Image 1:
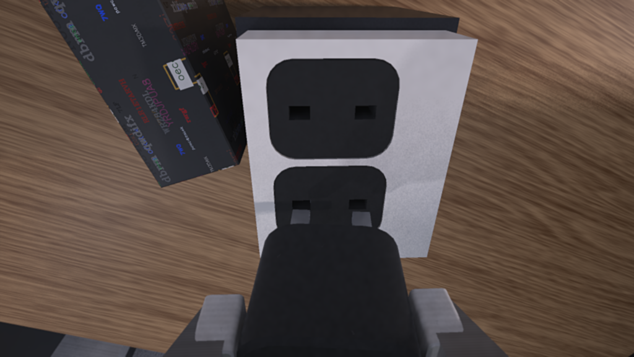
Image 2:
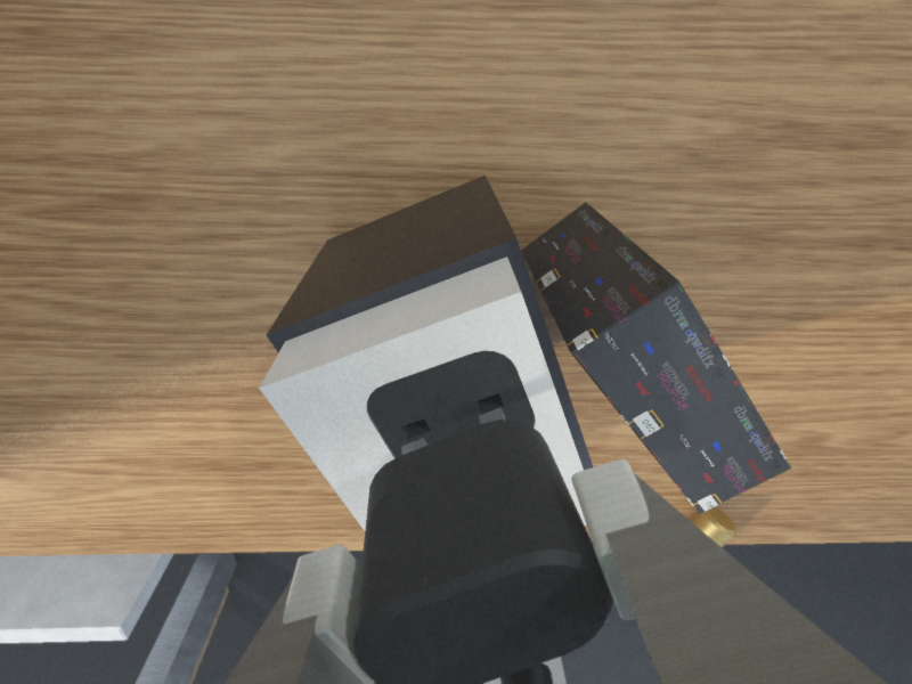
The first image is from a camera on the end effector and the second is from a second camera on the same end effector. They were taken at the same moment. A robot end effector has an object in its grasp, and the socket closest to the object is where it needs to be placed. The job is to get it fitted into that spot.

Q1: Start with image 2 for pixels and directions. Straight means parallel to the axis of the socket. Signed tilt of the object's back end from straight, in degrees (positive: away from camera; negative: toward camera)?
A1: -5°
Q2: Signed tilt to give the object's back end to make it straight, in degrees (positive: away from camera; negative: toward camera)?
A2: +5°
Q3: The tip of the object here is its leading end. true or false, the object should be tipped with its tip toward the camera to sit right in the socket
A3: true
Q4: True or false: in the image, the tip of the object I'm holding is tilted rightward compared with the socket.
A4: False
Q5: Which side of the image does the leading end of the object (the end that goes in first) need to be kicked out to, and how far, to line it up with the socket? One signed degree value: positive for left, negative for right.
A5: -4°
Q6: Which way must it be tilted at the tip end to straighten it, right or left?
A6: right
